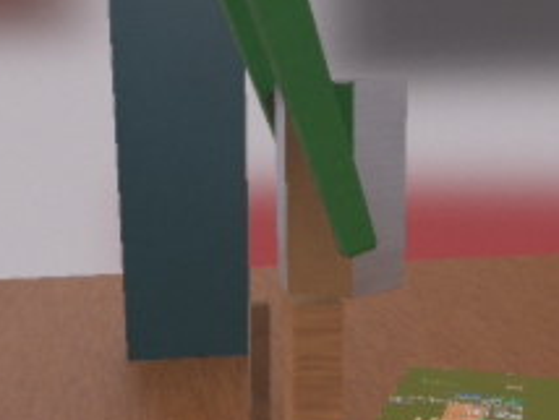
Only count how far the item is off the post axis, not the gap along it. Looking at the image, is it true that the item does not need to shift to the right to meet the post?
Yes

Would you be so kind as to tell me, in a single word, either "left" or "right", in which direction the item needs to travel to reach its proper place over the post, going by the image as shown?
left

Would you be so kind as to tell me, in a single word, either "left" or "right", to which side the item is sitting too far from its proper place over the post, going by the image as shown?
right
